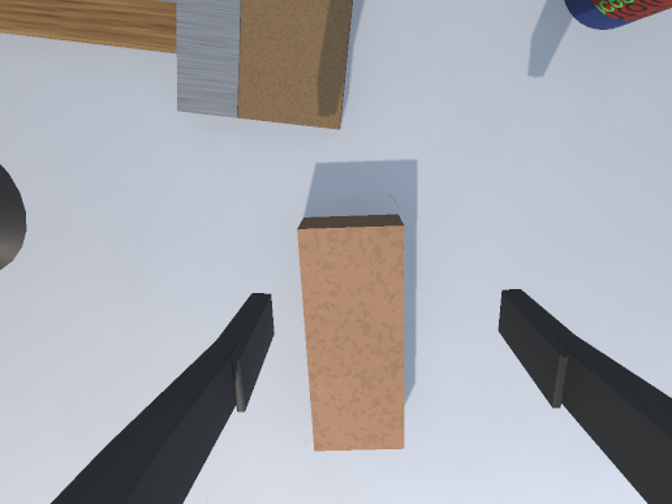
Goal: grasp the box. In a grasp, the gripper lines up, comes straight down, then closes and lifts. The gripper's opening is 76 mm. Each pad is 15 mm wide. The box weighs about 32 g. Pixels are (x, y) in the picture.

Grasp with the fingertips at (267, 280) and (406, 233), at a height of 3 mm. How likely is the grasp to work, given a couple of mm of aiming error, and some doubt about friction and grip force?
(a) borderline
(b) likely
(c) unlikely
a
